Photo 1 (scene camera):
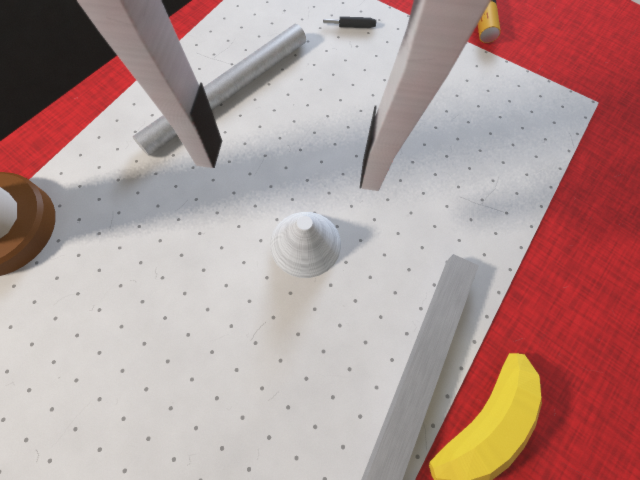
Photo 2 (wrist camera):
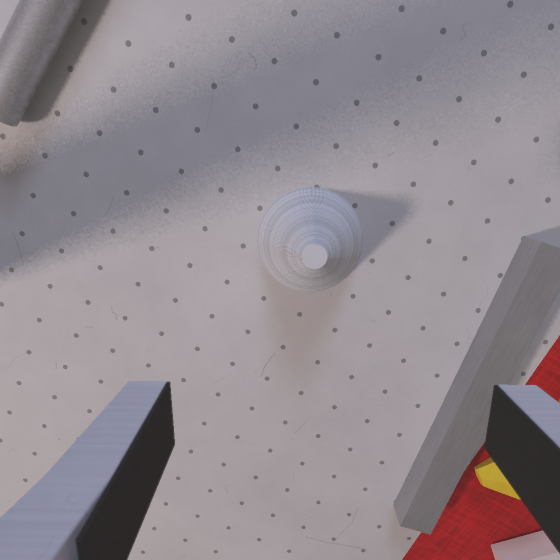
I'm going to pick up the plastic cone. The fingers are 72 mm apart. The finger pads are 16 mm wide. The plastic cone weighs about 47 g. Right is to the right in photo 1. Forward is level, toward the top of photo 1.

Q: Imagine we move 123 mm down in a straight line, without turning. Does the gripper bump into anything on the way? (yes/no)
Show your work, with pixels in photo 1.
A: Path of the gripper's tip: (289, 164) to (297, 249)
Height above the table: 148 mm to 25 mm
Nothing is in the way.
Answer: no
